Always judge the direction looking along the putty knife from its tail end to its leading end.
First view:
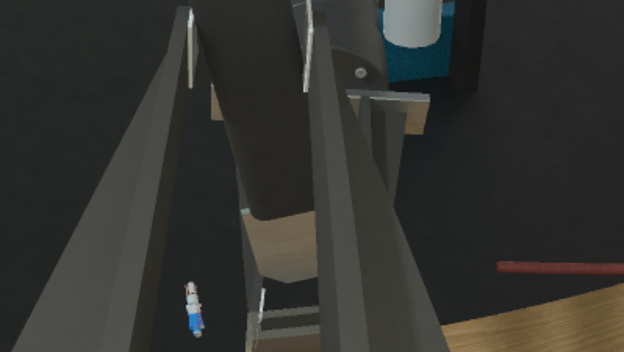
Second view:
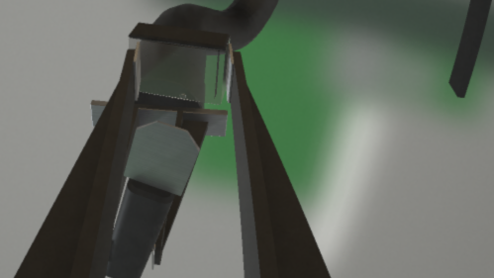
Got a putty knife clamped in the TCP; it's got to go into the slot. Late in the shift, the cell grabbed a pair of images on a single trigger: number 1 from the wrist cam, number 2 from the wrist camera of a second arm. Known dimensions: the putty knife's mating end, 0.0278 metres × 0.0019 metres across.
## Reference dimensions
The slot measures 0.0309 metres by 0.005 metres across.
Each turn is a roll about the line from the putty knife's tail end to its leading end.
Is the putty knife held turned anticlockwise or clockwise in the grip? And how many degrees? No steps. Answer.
Anticlockwise, 8 deg
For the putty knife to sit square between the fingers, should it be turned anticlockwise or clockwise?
Clockwise
